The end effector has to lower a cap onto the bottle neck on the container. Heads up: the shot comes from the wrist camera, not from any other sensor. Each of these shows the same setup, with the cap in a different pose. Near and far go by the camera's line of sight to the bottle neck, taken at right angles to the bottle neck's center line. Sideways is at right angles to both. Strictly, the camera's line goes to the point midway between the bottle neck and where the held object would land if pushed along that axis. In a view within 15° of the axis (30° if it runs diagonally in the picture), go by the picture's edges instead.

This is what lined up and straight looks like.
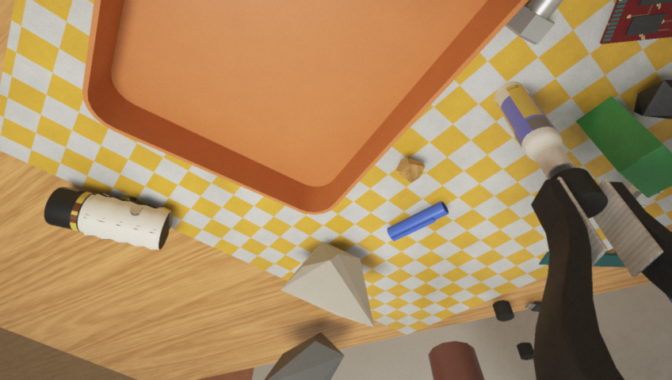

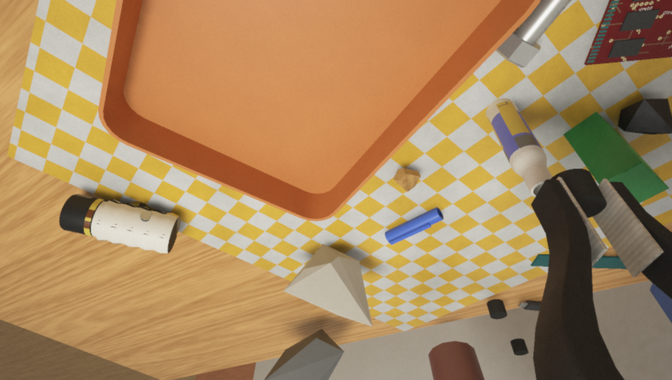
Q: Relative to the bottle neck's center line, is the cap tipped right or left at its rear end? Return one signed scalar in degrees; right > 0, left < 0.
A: -4
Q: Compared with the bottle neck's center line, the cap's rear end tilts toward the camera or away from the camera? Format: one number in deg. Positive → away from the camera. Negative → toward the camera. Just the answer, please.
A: 5
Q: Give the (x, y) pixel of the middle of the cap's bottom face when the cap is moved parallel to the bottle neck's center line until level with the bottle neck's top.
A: (558, 165)
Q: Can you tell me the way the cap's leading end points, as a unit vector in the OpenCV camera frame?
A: [0.04, -0.79, 0.61]

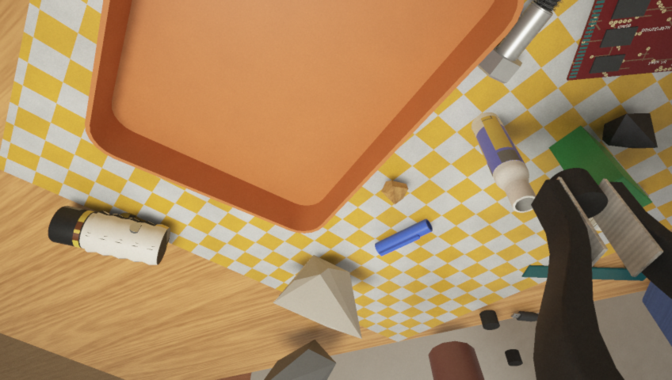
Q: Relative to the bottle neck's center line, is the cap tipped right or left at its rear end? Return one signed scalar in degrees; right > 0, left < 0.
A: 0
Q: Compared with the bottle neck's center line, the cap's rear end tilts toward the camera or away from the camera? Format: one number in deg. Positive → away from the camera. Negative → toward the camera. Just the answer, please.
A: 0
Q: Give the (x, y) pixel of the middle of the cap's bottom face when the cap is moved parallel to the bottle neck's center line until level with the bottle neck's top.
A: (561, 173)
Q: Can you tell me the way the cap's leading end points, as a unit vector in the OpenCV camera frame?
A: [0.03, -0.70, 0.71]

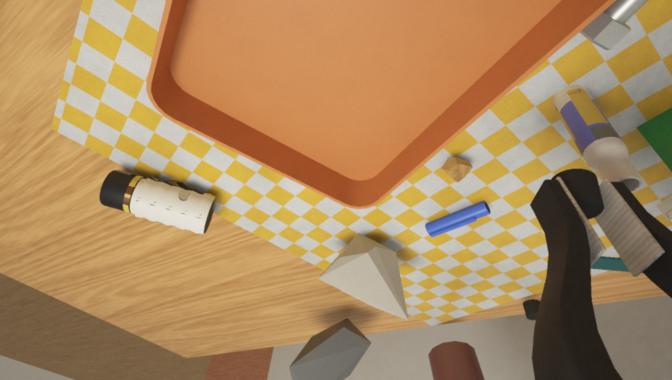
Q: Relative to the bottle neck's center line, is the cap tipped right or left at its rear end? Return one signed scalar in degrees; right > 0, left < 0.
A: -10
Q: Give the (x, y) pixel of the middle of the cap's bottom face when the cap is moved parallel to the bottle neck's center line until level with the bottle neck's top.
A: (570, 177)
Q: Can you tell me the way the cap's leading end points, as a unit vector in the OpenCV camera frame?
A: [0.25, -0.78, 0.57]

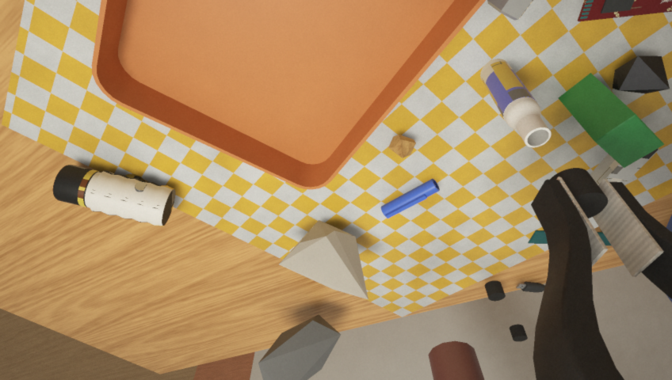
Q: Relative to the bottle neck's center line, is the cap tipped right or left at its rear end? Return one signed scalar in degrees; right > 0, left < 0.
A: 0
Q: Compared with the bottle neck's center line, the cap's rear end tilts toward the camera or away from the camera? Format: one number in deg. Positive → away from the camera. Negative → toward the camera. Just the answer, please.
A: 1
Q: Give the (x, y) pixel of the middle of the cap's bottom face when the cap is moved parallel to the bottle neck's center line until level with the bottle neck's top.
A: (542, 145)
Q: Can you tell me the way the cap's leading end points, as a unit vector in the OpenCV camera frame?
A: [0.02, -0.71, 0.70]

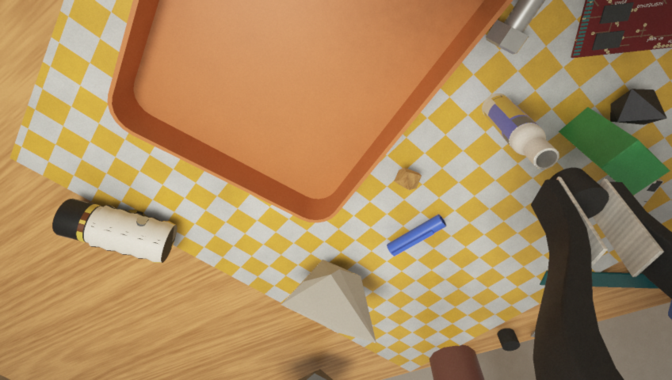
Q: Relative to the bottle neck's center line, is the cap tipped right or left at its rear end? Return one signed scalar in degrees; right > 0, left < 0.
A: 1
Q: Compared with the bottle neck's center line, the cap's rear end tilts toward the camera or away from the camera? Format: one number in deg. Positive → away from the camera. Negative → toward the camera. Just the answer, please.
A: 4
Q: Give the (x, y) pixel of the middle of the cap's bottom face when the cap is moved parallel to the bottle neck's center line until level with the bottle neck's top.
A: (542, 159)
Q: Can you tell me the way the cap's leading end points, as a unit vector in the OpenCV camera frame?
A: [-0.03, -0.59, 0.80]

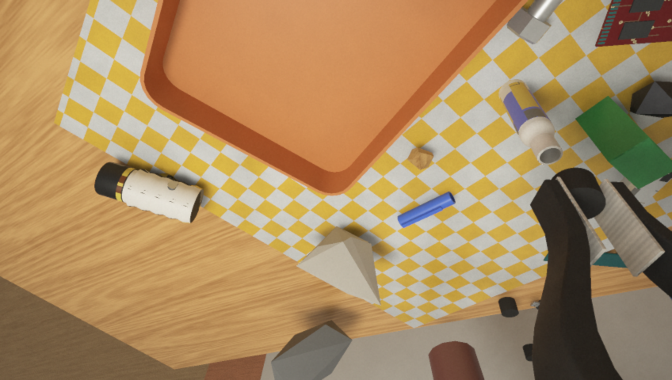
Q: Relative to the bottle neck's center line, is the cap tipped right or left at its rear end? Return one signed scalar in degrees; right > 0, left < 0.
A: -5
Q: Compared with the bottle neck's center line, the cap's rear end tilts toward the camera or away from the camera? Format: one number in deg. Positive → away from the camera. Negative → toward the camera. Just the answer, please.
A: -11
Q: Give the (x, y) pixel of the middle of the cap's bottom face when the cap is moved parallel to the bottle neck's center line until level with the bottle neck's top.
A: (548, 145)
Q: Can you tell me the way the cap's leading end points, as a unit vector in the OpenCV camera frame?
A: [0.30, -0.59, 0.75]
